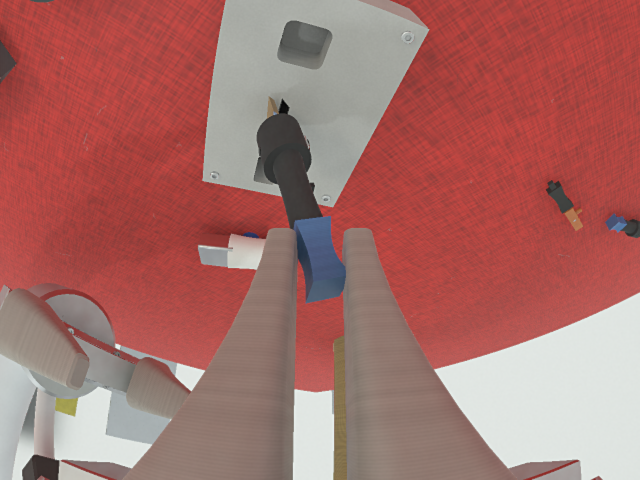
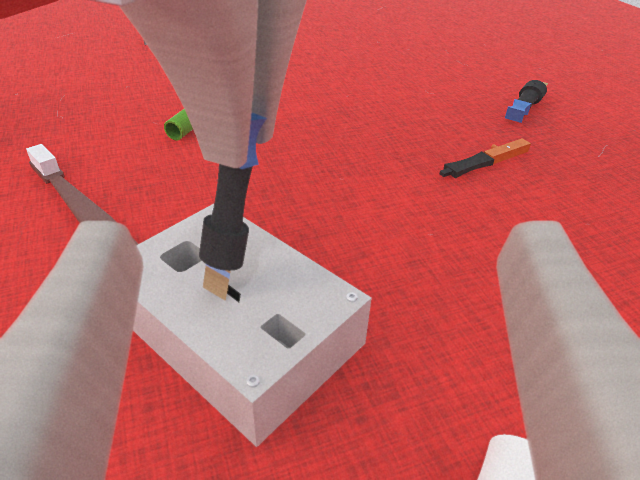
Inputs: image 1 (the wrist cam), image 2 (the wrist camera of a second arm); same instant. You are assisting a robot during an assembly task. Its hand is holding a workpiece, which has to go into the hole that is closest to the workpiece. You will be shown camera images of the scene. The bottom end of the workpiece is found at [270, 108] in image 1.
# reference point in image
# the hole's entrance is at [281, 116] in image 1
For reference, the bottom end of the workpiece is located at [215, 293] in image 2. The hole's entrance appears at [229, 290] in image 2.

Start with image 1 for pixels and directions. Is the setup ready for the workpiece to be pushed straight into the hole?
No. Swing the workpiece's back end 17 degrees to the left, pivoting on its tip. Twist it 8 degrees clockwise, as seen from its back end. Move the workpiece 4.7 mm to the right and 2.7 mm away from the viewer. Then slide it straight in.
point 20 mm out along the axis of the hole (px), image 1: [276, 149]
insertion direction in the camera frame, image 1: [0.00, -0.81, 0.58]
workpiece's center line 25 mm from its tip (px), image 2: [224, 237]
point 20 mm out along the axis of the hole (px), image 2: [225, 252]
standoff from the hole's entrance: 0.6 mm
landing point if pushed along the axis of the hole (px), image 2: [215, 294]
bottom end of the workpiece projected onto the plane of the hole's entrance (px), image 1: [270, 107]
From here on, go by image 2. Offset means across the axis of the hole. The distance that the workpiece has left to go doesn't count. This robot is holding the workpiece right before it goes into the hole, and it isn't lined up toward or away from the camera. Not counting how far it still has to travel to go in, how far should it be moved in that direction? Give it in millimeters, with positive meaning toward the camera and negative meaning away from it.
-0.8 mm
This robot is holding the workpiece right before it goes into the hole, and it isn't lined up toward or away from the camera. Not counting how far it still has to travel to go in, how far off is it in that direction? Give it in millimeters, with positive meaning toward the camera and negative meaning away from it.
+0.8 mm
